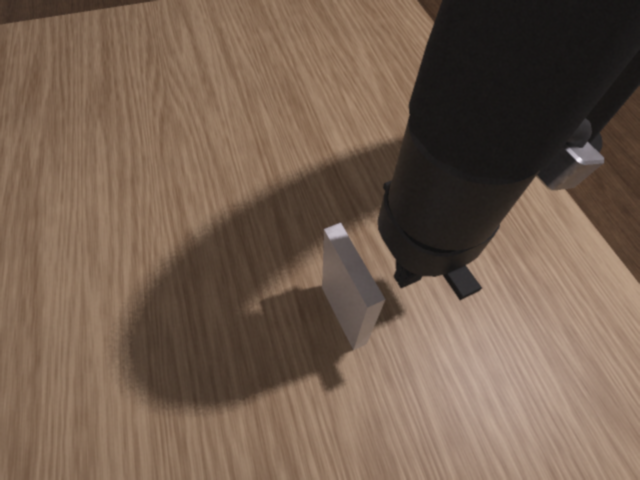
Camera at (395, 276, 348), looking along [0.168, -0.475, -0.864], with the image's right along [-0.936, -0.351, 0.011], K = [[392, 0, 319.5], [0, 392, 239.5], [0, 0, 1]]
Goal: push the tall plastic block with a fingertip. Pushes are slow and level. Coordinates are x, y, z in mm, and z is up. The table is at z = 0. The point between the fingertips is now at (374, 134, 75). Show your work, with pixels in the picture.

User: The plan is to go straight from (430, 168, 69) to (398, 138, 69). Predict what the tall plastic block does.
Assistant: Center of mass: (347, 292)
Path: (322, 295) to (374, 276)
The push is 69 mm up, and the edge of the base is 7 mm past the center of mass.
Tipping takes table friction over about 0.1, and most tables have more.
Answer: It starts to tip over.
